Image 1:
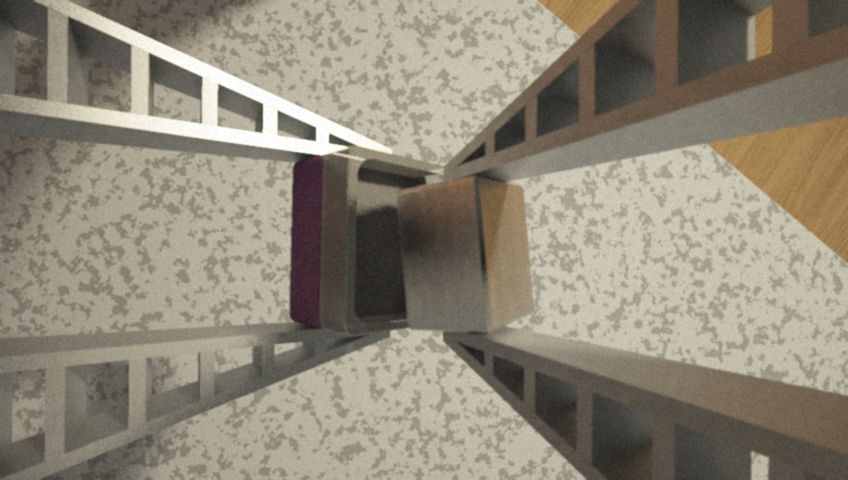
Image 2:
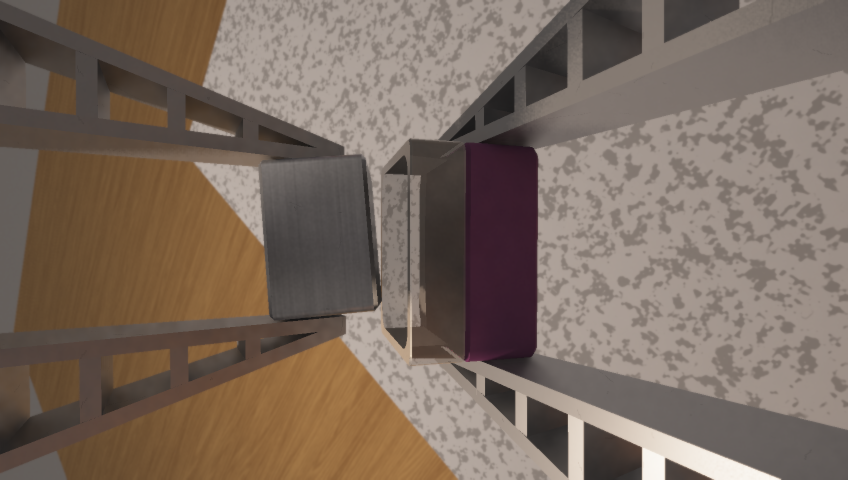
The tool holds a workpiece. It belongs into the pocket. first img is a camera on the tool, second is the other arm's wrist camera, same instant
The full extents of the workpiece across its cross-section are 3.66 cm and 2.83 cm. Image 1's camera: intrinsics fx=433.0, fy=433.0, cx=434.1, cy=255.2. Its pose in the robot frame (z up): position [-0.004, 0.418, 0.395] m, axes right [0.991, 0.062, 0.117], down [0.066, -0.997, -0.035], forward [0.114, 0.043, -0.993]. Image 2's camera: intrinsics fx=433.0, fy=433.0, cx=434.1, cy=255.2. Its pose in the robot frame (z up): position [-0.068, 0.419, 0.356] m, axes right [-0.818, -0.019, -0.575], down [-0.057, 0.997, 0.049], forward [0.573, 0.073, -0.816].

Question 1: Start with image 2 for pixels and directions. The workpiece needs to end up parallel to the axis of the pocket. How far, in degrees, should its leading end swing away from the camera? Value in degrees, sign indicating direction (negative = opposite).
10

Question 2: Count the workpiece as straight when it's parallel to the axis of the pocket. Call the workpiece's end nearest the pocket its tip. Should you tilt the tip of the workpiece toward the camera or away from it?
away

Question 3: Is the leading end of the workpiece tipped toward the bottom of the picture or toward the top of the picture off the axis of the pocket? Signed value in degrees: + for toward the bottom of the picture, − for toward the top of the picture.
-5

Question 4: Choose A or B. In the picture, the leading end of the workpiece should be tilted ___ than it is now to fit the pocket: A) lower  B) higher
A

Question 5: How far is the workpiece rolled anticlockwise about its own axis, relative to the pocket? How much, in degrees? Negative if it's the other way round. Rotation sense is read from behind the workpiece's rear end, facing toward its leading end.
4

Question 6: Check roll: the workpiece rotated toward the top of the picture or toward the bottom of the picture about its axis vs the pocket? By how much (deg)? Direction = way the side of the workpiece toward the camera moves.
up, 4°

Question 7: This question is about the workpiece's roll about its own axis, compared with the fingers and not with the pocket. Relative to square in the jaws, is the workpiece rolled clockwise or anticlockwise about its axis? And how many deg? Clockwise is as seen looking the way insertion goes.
anticlockwise, 3°

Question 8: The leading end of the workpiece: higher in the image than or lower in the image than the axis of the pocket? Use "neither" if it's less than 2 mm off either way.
higher

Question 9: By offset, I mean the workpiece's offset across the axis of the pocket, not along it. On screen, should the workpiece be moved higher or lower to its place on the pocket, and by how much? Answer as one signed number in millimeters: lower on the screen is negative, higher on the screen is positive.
-3.8 mm

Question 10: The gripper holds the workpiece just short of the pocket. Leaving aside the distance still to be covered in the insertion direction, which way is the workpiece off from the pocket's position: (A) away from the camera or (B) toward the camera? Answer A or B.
A

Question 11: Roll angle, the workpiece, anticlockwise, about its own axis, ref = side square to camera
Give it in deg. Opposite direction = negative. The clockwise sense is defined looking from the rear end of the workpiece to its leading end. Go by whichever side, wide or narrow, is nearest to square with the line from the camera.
6
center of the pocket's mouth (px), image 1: (407, 243)
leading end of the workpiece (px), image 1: (430, 257)
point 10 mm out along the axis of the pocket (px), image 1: (432, 242)
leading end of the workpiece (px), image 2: (374, 236)
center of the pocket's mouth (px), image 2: (392, 251)
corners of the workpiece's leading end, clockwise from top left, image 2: (365, 156), (371, 181), (382, 300), (378, 307)
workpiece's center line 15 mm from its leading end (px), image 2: (315, 241)
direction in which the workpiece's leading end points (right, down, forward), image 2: [0.99, -0.09, 0.09]
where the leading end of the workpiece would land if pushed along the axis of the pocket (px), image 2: (388, 236)
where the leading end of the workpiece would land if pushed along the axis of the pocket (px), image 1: (421, 257)
